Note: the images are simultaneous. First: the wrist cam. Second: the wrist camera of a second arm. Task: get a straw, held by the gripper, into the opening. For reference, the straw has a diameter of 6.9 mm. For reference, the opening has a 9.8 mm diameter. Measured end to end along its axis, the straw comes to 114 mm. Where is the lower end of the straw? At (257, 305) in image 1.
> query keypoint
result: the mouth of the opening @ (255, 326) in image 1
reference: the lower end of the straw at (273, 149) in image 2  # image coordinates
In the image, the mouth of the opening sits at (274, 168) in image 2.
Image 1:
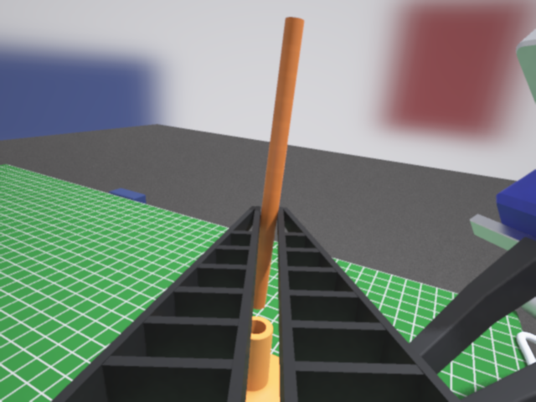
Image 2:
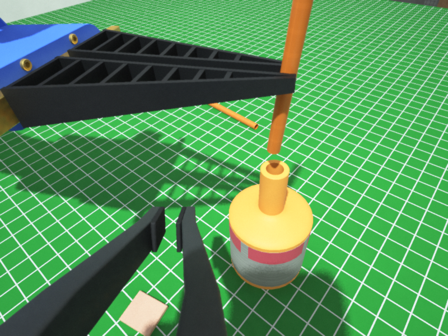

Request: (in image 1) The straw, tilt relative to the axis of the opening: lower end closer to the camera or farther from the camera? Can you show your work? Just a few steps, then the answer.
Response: If it were straight, the straw would be seen about 54° from end-on
It's seen about 58° from end-on
Its top leans 58 - 54 = 4° farther from the camera, so its lower end points closer to the camera
=> Closer
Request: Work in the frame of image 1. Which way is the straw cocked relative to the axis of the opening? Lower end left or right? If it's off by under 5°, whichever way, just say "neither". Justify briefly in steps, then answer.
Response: Lower end at (257, 305)
50 mm back along its center line: (271, 196)
If it were straight, that would be at (264, 198)
The difference has a component of 7.4 px right
At about 2.52 px/mm, that's 7.4 / 2.52 = 2.9 mm
Its top leans asin(2.9 / 50) = 3° that way, so its lower end points left
=> neither
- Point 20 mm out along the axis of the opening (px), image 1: (258, 289)
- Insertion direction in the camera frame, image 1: [-0.07, 0.93, 0.35]
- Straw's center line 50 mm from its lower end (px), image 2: (291, 57)
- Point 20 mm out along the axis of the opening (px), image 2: (277, 139)
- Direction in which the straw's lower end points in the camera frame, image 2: [-0.02, 0.68, 0.74]
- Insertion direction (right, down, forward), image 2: [0.04, 0.73, 0.68]
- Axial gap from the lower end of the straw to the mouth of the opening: 13.3 mm
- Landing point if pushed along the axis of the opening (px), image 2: (271, 168)
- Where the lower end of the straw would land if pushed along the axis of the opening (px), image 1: (255, 329)
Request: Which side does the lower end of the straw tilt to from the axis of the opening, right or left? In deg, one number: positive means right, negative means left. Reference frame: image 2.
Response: -4
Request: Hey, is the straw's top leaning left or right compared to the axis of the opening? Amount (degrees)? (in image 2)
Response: Right, 4°
